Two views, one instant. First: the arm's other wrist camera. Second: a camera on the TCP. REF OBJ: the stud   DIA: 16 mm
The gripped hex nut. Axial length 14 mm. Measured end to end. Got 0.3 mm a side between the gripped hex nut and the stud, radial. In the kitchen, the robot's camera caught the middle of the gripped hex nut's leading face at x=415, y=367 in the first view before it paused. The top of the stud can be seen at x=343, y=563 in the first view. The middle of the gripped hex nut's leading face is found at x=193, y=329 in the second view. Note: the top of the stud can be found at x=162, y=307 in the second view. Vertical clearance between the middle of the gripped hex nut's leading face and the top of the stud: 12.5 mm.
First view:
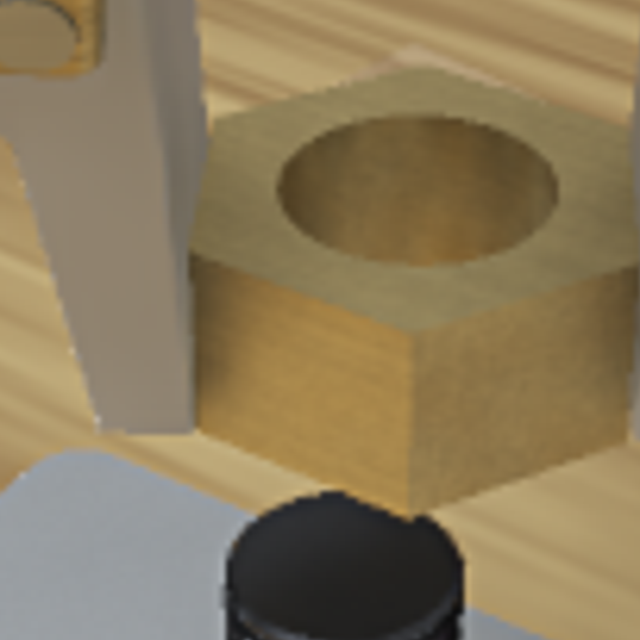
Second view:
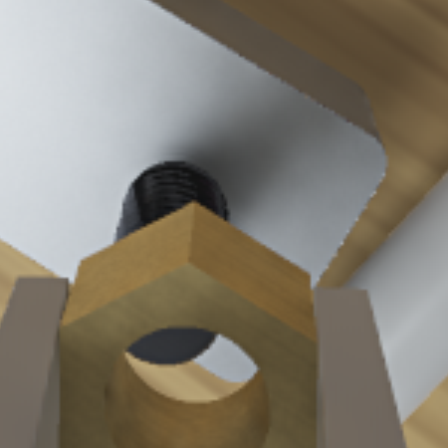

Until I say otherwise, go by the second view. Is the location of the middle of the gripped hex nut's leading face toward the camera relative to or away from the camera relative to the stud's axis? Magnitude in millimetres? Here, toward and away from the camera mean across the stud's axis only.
5.2 mm toward

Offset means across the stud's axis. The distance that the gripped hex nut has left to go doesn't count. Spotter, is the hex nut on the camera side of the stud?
Yes

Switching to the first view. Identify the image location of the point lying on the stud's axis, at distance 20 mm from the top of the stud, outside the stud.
x=341, y=313

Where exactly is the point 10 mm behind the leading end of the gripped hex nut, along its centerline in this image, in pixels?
x=417, y=236

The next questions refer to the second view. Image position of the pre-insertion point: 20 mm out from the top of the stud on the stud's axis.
x=148, y=412

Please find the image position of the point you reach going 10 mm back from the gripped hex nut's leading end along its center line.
x=188, y=385

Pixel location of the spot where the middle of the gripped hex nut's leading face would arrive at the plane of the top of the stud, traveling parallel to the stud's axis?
x=197, y=272

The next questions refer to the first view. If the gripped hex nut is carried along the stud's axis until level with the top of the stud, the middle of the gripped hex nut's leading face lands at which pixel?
x=413, y=516

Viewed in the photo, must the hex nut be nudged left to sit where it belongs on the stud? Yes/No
Yes

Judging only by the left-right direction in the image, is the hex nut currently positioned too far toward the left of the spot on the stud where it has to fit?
No
